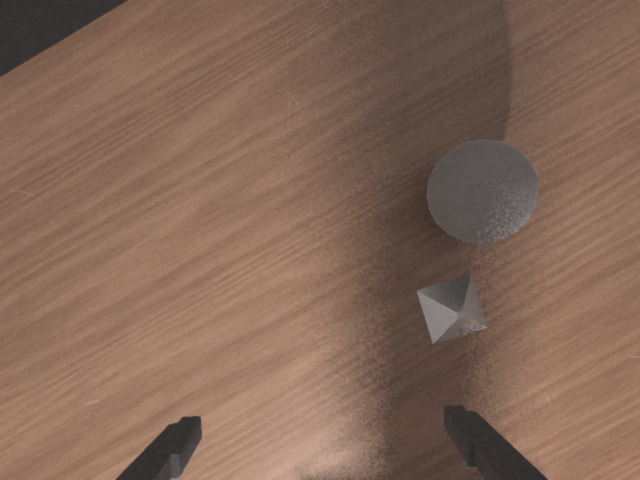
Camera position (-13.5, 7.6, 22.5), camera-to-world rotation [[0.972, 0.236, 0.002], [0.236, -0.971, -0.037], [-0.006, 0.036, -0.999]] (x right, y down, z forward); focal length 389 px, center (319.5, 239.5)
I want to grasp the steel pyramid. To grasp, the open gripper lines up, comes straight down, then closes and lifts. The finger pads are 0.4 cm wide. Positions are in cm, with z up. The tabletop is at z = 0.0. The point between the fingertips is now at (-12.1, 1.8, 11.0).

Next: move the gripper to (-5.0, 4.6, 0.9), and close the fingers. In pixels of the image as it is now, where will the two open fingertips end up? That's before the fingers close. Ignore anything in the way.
(391, 315) and (522, 309)

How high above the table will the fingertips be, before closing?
0.9 cm

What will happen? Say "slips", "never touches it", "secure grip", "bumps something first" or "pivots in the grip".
slips

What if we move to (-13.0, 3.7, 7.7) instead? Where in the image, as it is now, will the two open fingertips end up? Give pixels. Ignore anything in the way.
(216, 330) and (405, 322)

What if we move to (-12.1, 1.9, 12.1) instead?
(189, 445) and (457, 434)
